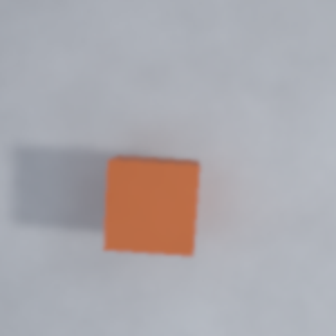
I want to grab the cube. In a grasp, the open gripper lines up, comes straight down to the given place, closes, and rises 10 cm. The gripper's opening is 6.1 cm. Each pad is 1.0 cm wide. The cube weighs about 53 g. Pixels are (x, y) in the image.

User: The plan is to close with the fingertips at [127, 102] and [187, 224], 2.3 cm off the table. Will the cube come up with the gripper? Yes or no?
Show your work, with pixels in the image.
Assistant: Way in: a finger hits the cube at [178, 236].
Answer: No
